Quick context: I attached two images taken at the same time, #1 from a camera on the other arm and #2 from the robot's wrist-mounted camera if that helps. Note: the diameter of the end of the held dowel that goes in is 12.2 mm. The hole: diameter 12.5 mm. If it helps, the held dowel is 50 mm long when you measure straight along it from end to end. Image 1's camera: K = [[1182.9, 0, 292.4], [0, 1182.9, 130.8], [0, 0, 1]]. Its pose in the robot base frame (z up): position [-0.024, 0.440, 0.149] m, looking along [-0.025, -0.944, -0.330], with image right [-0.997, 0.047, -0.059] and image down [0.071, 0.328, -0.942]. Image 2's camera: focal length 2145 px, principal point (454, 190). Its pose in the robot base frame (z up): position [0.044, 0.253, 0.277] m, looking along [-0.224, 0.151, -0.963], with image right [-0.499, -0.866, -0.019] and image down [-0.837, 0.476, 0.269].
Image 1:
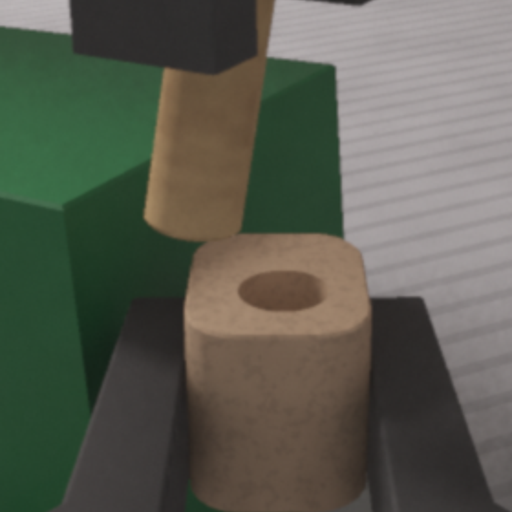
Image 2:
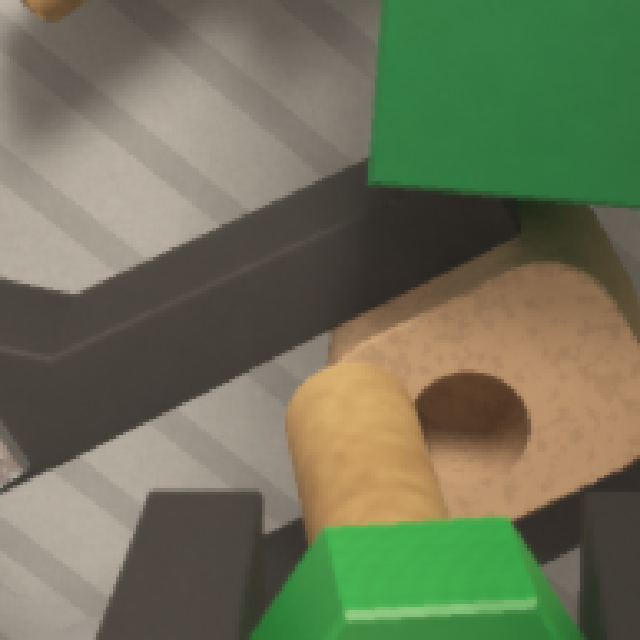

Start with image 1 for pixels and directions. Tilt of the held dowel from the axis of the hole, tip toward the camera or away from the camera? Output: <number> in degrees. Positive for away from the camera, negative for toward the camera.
-6
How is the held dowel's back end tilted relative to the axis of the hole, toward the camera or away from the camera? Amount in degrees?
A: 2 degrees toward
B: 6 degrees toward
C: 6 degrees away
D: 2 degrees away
C
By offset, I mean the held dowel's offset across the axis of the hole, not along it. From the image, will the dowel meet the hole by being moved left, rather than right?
No
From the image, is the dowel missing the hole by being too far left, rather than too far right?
Yes
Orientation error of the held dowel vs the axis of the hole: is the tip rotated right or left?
left
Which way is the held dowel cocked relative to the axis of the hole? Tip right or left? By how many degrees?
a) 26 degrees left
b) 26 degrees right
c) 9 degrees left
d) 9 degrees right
c
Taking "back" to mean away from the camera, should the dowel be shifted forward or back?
back
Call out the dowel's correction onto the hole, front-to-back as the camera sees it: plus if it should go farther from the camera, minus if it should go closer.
+6 mm
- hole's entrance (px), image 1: (283, 290)
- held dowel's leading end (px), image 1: (192, 226)
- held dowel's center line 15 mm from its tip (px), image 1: (208, 112)
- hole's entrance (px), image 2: (468, 428)
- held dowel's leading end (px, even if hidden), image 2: (349, 416)
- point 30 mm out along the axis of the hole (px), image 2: (474, 573)
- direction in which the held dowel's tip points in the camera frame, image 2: [-0.17, -0.40, 0.90]
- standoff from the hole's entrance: 12 mm
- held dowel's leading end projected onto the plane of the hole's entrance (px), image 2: (353, 364)
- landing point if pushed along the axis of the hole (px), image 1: (194, 314)
